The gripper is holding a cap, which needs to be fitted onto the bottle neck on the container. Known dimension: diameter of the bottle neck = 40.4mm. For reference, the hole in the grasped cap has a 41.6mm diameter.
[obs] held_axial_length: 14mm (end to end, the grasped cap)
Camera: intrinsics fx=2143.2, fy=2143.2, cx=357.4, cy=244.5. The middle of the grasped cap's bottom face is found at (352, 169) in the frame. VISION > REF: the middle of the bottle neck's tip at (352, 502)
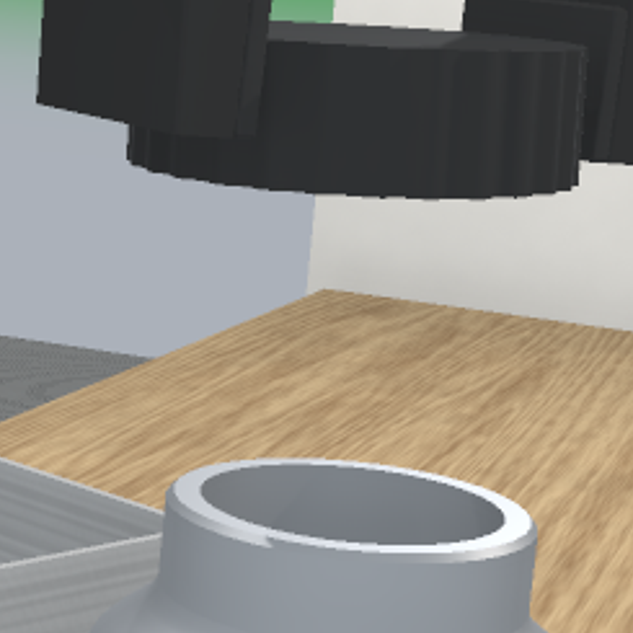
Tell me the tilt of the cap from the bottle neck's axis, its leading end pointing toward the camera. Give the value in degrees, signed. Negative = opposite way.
-1
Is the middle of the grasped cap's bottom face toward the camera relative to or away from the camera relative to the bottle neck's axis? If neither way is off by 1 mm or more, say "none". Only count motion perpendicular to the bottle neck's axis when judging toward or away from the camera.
toward
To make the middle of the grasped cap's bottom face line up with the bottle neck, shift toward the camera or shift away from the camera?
away
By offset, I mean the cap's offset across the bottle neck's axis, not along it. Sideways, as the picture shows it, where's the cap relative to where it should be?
Too far left
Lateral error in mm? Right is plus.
-3.5 mm
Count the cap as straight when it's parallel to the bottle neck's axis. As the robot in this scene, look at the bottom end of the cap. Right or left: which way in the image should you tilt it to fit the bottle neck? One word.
left
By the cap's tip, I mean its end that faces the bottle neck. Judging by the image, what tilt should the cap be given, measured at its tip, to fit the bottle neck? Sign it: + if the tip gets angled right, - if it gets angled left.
-2°
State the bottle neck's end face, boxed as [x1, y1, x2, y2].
[175, 458, 531, 552]
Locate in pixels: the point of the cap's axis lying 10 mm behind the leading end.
(358, 73)
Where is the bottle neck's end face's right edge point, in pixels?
(530, 519)
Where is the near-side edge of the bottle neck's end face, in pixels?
(349, 549)
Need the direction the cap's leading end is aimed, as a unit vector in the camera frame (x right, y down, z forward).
[-0.06, 0.99, 0.14]
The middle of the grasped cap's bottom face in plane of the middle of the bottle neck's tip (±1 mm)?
no
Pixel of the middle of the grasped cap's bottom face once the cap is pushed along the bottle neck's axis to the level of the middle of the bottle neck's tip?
(319, 509)
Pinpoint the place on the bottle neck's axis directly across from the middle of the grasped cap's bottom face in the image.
(386, 169)
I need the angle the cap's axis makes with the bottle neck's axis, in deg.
3°
